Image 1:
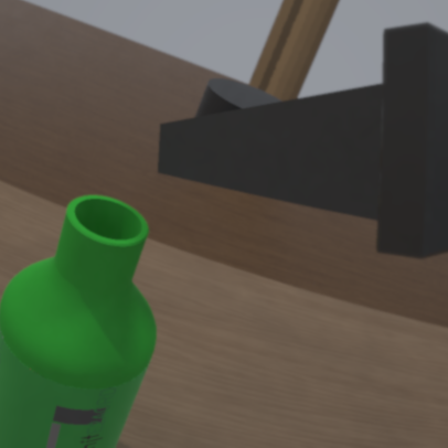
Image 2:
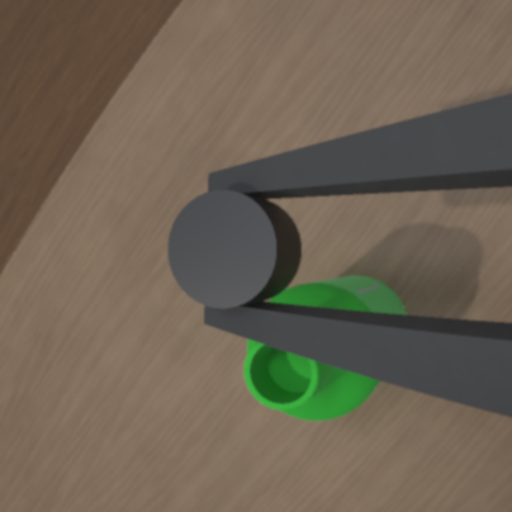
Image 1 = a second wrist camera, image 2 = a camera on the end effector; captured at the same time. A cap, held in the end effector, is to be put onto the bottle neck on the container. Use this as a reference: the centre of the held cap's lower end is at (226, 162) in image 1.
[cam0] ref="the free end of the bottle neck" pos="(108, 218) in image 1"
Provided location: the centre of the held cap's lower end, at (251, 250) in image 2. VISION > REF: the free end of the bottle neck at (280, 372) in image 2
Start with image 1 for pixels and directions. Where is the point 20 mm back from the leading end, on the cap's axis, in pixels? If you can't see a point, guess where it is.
(252, 100)

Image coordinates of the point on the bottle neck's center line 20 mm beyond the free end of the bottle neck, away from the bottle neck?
(129, 152)

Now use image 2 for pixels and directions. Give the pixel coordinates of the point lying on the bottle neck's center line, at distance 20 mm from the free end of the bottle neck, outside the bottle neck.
(255, 386)

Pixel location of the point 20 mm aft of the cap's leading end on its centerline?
(220, 249)

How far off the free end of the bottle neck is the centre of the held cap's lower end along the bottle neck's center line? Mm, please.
17 mm

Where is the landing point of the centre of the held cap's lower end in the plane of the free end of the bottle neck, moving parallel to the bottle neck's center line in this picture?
(273, 250)

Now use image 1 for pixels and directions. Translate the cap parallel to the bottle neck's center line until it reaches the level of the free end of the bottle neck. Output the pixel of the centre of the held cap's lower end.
(207, 210)

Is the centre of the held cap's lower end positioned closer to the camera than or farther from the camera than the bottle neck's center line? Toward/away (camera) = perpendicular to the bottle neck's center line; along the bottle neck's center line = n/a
farther

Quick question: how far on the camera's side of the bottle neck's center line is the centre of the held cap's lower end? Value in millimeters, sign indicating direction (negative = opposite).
-24

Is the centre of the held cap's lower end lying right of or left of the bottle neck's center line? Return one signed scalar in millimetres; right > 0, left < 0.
+25
